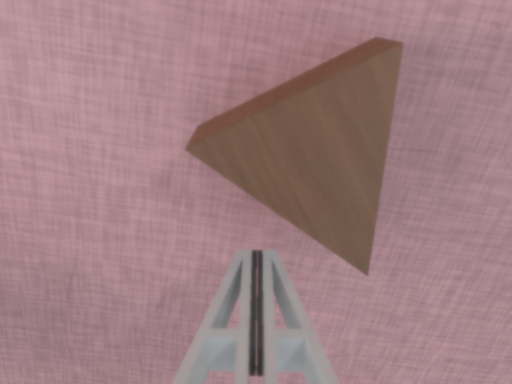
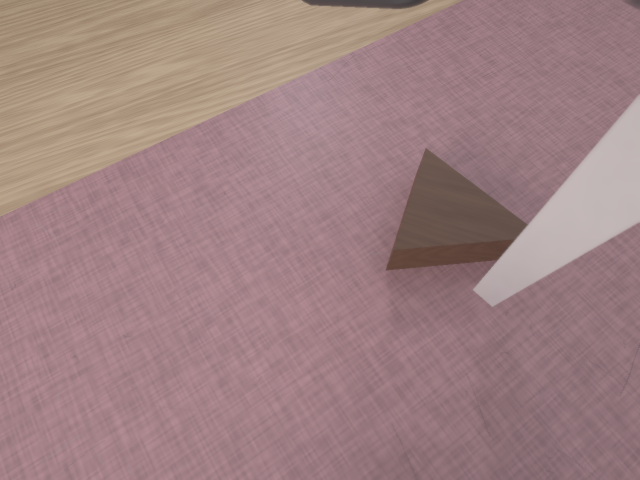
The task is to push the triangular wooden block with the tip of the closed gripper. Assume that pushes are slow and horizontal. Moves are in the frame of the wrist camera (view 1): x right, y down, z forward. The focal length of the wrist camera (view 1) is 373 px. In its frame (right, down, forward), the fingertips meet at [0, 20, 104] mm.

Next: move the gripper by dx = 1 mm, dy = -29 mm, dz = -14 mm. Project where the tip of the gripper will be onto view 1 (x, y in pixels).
[261, 153]

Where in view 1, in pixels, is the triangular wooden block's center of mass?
[312, 153]

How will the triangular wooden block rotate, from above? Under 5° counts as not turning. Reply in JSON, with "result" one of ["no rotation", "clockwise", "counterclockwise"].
{"result": "clockwise"}

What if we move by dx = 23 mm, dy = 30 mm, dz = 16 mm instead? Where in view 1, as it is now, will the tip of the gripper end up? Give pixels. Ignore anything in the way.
[328, 346]

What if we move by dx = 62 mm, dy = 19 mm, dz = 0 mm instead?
[479, 329]

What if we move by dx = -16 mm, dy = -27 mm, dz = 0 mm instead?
[200, 167]
